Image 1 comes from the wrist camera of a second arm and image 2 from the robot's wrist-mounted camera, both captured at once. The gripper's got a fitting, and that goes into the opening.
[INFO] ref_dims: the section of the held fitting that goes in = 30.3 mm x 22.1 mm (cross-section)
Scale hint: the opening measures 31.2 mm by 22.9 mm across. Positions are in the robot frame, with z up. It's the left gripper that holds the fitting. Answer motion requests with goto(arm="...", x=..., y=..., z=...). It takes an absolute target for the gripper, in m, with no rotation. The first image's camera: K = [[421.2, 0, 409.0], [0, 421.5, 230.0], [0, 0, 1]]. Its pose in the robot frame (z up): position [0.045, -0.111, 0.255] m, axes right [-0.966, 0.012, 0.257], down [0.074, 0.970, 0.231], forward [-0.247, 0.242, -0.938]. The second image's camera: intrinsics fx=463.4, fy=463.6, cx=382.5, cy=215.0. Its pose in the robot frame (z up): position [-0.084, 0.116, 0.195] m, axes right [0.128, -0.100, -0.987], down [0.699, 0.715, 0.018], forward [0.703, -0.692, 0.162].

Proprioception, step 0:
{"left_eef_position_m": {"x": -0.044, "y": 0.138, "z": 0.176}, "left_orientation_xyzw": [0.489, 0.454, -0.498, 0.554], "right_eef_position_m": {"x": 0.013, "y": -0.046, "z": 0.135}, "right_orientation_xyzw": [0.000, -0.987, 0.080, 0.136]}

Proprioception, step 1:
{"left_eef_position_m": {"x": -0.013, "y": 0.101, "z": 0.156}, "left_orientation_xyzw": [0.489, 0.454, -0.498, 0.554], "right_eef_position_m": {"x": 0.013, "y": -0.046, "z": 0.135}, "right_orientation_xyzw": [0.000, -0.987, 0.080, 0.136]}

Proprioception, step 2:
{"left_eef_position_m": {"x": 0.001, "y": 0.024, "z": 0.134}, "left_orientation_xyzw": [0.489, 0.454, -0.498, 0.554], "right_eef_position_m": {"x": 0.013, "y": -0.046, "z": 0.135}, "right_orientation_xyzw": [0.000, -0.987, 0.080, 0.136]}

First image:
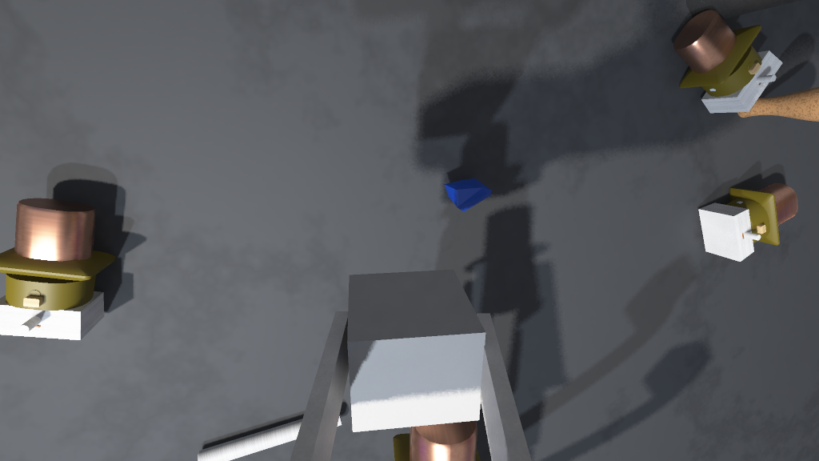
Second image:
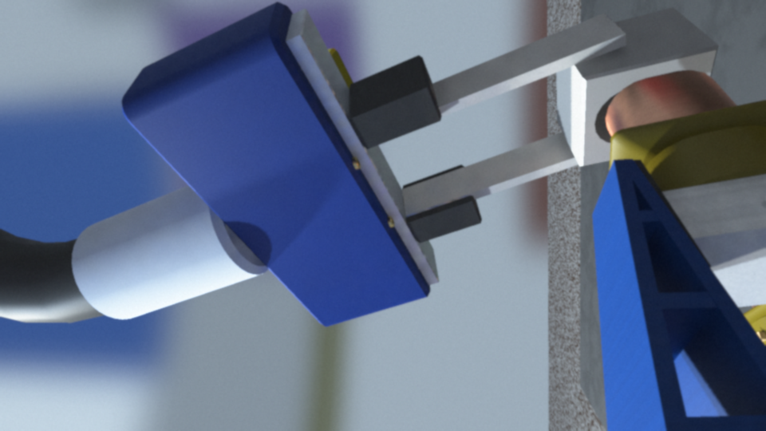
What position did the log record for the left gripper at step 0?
{"x": -0.044, "y": 0.138, "z": 0.176}

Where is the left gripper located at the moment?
{"x": 0.001, "y": 0.024, "z": 0.134}

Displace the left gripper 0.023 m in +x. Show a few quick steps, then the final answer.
Now at {"x": 0.001, "y": 0.024, "z": 0.134}
Move by {"x": 0.023, "y": 0.000, "z": 0.000}
x: 0.001 + 0.023 = 0.024
y: 0.024 + 0.000 = 0.024
z: 0.134 + 0.000 = 0.134
Final answer: goto(arm="left", x=0.024, y=0.024, z=0.134)
